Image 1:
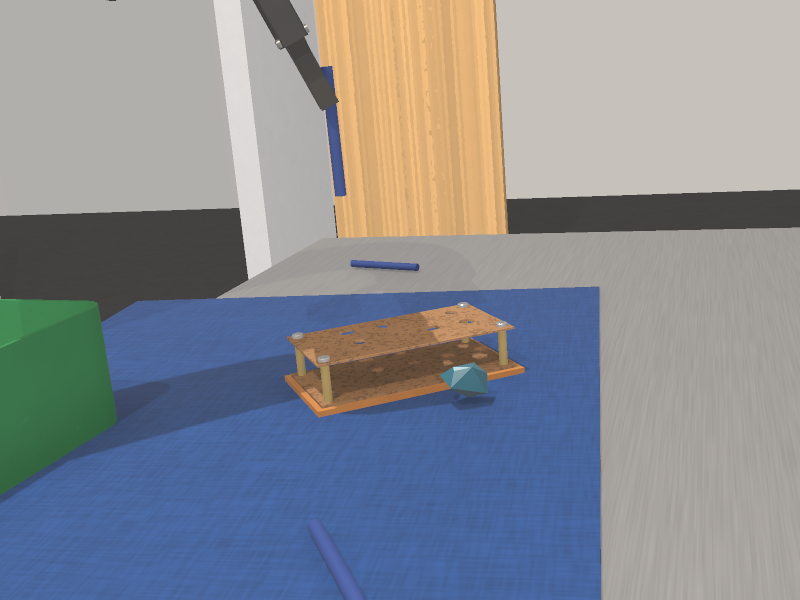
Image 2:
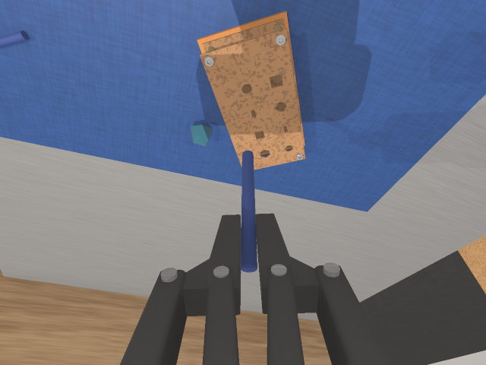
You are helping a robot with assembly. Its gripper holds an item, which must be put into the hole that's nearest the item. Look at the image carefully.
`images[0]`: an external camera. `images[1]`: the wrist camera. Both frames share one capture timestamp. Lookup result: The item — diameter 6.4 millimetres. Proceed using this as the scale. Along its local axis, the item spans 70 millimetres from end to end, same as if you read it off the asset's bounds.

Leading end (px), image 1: (340, 195)
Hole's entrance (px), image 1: (360, 341)
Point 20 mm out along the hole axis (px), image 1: (357, 308)
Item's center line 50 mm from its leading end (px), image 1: (330, 104)
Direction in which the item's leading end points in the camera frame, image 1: [0.09, 0.96, 0.27]
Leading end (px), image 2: (247, 154)
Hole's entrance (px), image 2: (247, 89)
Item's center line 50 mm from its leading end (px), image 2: (248, 226)
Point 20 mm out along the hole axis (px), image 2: (247, 101)
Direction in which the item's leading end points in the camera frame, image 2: [0.00, -0.71, 0.70]
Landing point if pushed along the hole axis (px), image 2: (244, 85)
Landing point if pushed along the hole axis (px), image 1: (355, 343)
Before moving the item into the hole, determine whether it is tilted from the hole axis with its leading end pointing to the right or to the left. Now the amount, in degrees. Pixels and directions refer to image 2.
Right, 1°
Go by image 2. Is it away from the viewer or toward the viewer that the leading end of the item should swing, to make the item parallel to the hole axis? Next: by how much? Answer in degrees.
Toward, 1°
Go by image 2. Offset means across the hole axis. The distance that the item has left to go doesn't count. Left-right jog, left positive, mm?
-2 mm
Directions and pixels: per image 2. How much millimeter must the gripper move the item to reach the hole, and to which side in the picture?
2 mm to the right
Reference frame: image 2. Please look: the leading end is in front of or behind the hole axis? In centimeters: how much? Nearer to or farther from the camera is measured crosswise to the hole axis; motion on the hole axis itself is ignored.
In front, 0.3 cm
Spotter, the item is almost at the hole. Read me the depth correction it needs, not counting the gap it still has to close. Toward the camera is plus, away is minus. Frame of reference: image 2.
-3 mm
